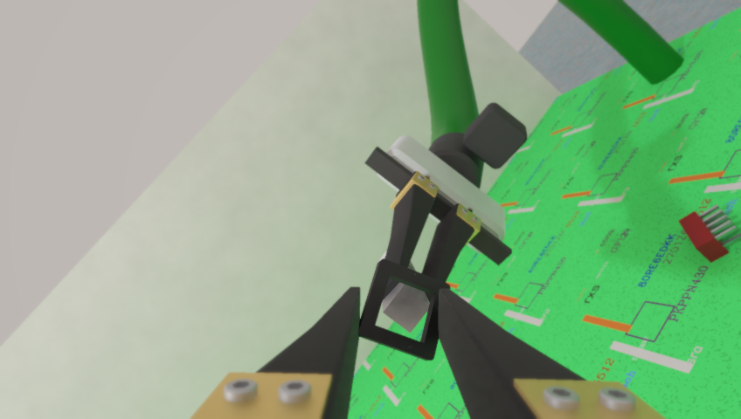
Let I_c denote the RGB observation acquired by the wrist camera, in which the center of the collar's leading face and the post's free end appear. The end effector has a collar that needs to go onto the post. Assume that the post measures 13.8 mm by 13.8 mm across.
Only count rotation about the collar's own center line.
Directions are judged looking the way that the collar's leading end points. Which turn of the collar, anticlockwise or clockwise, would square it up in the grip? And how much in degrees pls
anticlockwise, 16°
